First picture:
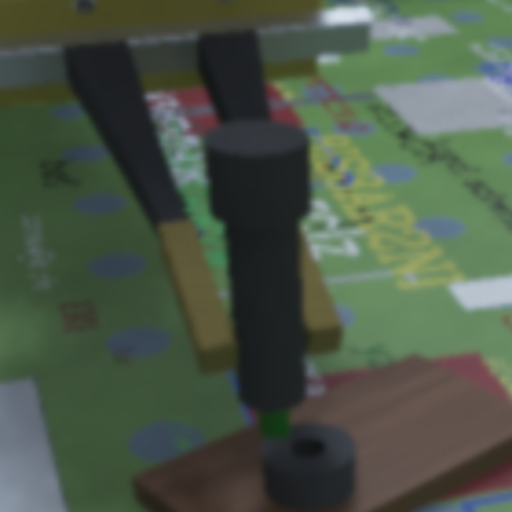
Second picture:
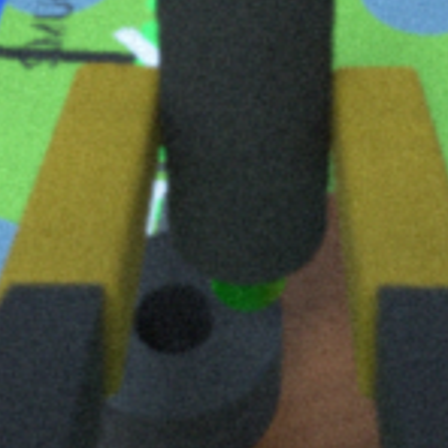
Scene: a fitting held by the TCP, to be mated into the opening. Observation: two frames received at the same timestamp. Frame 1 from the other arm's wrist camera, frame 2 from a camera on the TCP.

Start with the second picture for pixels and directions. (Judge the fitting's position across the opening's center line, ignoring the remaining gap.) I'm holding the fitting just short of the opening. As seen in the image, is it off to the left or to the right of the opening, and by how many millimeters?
To the right, 7 mm
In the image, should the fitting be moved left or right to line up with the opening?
Left
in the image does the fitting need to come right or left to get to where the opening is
left
